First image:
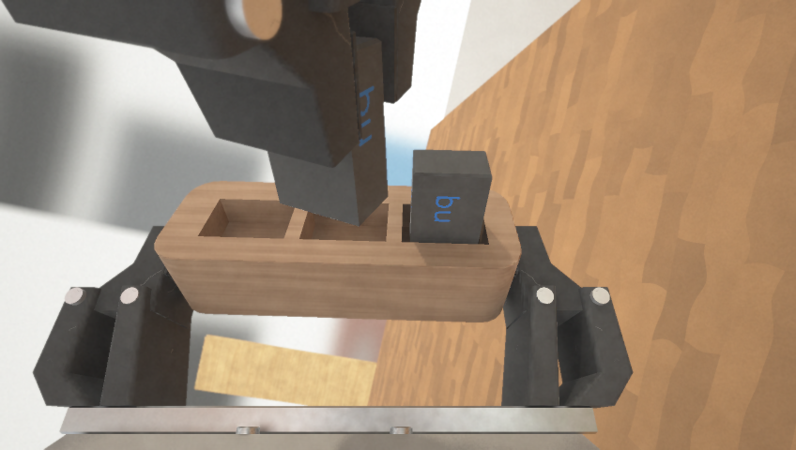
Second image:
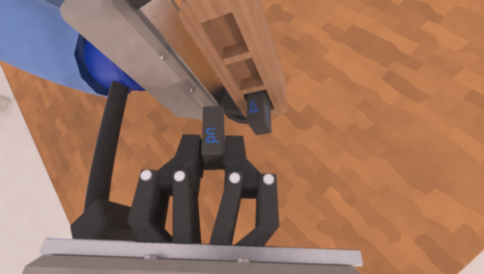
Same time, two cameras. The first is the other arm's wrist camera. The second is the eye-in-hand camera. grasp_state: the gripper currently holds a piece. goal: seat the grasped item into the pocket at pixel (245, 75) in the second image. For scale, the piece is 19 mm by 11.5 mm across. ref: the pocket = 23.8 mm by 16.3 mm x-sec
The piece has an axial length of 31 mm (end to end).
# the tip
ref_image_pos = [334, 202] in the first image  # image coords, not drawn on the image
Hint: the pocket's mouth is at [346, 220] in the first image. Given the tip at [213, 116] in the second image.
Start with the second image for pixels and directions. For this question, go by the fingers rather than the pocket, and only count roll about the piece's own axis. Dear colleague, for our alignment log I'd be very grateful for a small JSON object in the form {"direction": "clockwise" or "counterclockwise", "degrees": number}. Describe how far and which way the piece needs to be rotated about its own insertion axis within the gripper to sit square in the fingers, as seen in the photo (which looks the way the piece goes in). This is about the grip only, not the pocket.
{"direction": "counterclockwise", "degrees": 4}

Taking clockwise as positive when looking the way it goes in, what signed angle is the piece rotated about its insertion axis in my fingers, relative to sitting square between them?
4°

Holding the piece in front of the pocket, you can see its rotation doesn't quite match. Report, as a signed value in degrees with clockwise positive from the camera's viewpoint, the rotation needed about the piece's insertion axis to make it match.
-25 degrees

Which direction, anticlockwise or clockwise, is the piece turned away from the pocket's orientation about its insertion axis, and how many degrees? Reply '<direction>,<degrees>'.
clockwise,25

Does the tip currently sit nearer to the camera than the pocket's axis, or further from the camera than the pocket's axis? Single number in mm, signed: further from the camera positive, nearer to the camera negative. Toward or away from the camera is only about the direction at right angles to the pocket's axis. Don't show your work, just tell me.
10.8

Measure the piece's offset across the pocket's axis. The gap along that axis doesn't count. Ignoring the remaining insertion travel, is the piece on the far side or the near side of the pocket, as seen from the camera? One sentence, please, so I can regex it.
It is on the far side.

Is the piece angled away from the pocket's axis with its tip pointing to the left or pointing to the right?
left

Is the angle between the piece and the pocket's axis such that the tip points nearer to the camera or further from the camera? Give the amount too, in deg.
5° further

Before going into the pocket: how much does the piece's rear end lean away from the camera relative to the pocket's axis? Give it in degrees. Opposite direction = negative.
-5

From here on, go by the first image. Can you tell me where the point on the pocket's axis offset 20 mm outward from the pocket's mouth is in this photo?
[339, 161]

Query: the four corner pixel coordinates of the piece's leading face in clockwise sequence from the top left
[284, 204], [314, 181], [384, 199], [358, 226]

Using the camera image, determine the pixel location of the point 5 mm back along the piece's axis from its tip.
[331, 181]

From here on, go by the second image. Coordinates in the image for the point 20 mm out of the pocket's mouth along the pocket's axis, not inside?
[244, 102]

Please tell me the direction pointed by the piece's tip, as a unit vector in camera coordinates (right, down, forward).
[-0.07, -0.84, 0.54]

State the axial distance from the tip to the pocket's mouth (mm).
23.5

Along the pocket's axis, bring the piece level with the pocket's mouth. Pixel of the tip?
[217, 85]

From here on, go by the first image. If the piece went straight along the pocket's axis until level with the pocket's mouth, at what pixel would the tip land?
[344, 274]
